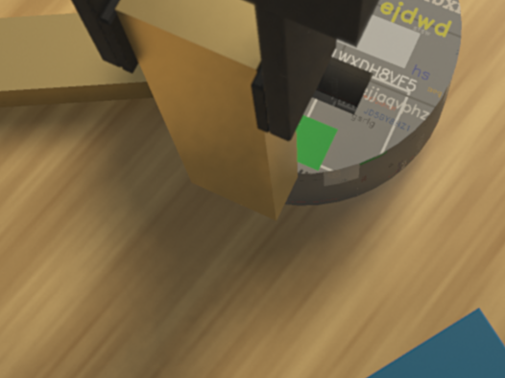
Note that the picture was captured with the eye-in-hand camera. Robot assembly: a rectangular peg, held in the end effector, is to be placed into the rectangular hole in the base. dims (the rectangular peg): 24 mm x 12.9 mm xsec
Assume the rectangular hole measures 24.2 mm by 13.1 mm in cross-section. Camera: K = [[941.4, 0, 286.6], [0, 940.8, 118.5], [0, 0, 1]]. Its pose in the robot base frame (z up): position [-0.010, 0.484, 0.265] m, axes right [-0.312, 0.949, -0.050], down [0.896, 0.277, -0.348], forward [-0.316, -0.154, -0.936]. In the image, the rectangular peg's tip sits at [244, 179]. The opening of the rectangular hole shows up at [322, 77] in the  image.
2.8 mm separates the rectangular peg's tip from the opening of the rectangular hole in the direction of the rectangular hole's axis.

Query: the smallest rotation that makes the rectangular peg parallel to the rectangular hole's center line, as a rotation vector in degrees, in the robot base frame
[2, -1, 0]
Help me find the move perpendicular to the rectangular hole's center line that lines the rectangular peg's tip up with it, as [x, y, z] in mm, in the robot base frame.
[-34.1, 10.1, 0.0]
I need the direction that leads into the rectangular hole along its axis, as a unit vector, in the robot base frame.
[0.00, 0.00, -1.00]
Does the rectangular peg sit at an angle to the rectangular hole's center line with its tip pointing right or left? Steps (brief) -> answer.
Tip at [244, 179]
50 mm back along its center line: [229, 114]
If it were straight, that would be at [222, 109]
The difference has a component of 6.5 px right
At about 4.85 px/mm, that's 6.5 / 4.85 = 1.3 mm
Its back end leans asin(1.3 / 50) = 1° that way, so its tip points left
So: left
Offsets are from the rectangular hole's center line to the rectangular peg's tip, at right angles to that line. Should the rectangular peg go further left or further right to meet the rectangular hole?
right
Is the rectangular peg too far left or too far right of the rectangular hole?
left
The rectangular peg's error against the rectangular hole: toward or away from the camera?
Toward
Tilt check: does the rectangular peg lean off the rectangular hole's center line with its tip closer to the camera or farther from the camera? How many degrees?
2° farther
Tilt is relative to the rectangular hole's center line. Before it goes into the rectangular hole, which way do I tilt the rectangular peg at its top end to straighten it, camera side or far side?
Far side
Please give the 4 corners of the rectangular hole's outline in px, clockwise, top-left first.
[291, 40], [373, 73], [354, 115], [271, 80]
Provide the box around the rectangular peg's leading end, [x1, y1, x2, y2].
[191, 139, 297, 221]
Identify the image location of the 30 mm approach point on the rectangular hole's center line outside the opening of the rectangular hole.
[320, 28]
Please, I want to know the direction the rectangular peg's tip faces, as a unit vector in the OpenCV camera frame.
[0.02, 0.33, 0.94]
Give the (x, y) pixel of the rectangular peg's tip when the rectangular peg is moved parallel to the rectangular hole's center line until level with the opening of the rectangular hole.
[245, 182]
